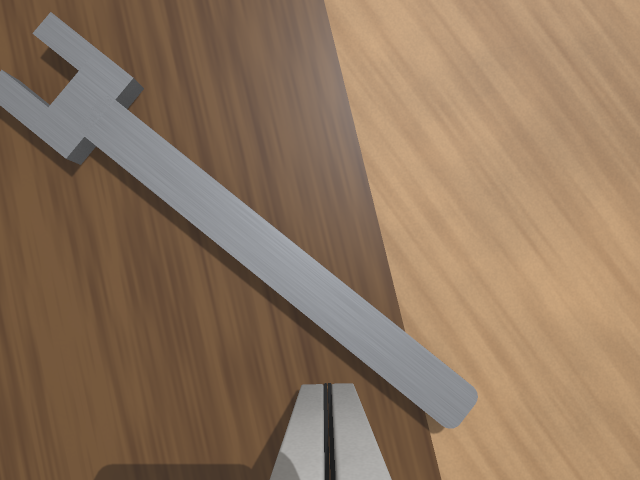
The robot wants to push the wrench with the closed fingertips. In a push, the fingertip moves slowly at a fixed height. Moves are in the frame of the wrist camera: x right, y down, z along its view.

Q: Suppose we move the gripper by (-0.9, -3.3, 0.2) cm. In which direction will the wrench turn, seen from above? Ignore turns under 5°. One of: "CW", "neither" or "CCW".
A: CCW

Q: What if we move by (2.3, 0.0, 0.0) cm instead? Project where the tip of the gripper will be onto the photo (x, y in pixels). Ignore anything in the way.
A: (405, 391)
